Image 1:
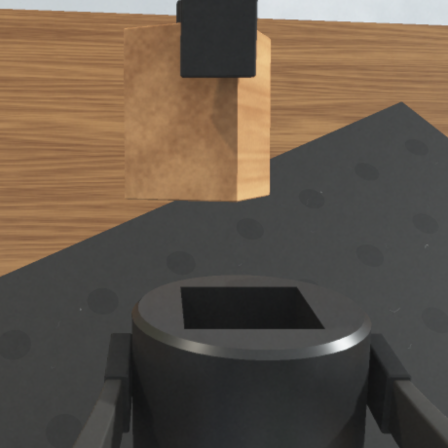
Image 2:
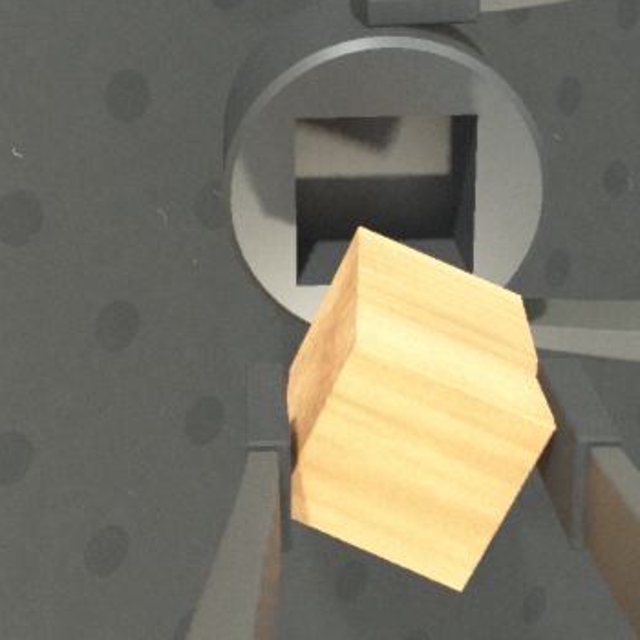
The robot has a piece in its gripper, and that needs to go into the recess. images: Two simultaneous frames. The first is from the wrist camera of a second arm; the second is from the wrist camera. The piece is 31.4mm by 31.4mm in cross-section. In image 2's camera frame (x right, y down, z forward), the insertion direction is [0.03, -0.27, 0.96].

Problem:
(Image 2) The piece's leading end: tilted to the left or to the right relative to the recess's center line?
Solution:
Right
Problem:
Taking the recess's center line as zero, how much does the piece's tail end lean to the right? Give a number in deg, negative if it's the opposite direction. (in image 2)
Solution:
-5.9
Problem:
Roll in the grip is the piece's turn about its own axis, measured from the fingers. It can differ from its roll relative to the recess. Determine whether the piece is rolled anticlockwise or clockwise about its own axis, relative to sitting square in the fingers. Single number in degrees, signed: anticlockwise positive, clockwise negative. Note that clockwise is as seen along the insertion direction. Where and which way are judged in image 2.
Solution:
-23.9
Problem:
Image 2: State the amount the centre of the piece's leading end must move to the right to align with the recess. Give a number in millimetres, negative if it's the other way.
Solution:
4.2
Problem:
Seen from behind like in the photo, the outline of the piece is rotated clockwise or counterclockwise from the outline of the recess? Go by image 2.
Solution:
clockwise
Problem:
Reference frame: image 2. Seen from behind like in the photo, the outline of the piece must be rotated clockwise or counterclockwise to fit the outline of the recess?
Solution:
counterclockwise
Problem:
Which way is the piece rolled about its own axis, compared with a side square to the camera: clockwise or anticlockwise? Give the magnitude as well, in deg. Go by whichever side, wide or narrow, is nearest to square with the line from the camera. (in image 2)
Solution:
Clockwise, 27.3°
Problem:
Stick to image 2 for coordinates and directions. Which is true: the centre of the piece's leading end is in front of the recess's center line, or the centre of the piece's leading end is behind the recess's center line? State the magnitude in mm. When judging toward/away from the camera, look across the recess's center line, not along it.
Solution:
Behind, 12.8 mm
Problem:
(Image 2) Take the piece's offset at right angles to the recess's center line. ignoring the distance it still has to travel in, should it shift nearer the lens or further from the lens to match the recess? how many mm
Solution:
nearer the lens, 12.8 mm
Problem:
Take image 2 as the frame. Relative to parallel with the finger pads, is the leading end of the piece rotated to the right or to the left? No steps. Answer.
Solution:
Right
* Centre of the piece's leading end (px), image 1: x=200, y=197
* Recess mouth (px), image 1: x=245, y=306
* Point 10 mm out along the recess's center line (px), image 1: x=246, y=272
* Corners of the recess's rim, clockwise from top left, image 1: x=180, y=286, x=296, y=287, x=325, y=329, x=184, y=329
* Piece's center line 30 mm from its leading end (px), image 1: x=200, y=89
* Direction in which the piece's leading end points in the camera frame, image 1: [0.00, 1.00, 0.07]
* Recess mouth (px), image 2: x=385, y=202
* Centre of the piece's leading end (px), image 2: x=402, y=331
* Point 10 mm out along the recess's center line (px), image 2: x=391, y=219
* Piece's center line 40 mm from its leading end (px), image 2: x=409, y=451
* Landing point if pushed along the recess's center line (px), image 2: x=382, y=262
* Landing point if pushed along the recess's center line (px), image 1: x=199, y=305
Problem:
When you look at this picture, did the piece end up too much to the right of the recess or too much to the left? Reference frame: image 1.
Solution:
left
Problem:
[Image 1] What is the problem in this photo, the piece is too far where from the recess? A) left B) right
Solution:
A
